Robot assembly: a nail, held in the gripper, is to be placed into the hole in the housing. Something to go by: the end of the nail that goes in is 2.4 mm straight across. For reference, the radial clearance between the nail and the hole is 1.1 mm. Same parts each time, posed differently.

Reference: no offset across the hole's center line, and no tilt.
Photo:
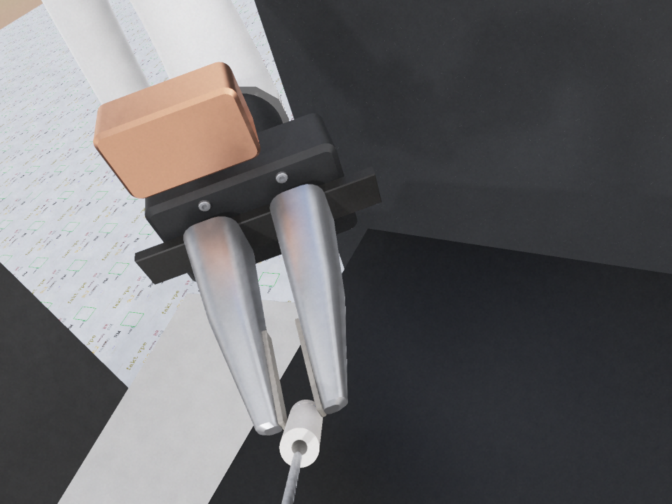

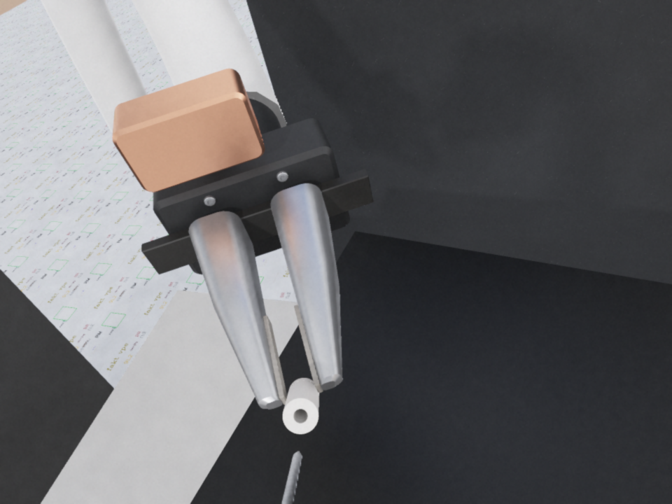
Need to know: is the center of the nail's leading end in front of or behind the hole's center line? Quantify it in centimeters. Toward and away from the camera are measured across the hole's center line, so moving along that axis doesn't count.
behind, 0.38 cm
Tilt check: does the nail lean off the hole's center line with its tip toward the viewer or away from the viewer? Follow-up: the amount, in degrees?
toward, 1°

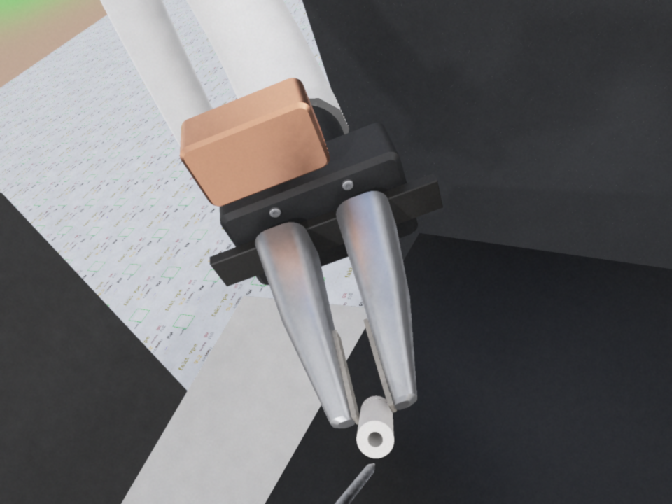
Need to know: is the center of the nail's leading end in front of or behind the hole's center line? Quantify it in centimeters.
behind, 0.10 cm
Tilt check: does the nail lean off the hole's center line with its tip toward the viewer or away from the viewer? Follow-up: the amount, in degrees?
away, 1°

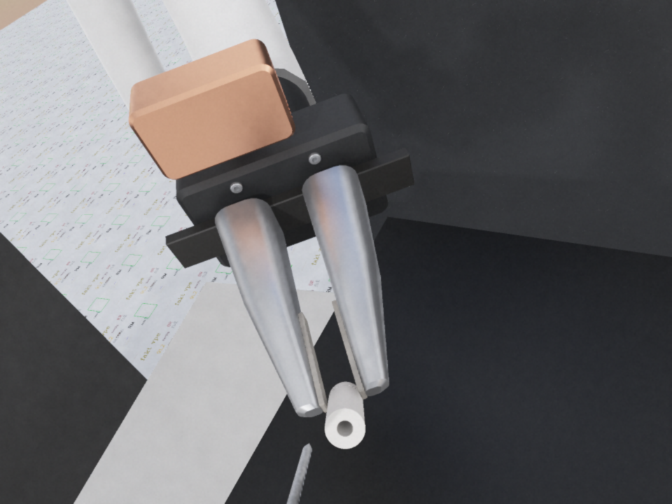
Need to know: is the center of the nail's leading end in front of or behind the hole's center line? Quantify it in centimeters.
behind, 0.52 cm
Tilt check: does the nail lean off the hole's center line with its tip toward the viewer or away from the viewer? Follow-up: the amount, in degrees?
toward, 2°

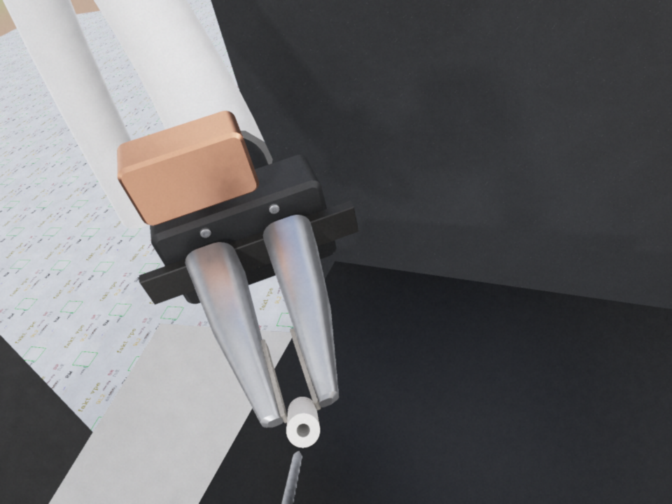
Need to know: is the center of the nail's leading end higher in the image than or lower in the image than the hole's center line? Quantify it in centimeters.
higher, 0.22 cm
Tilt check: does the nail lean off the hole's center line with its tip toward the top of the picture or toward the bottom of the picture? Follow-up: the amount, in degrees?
up, 5°
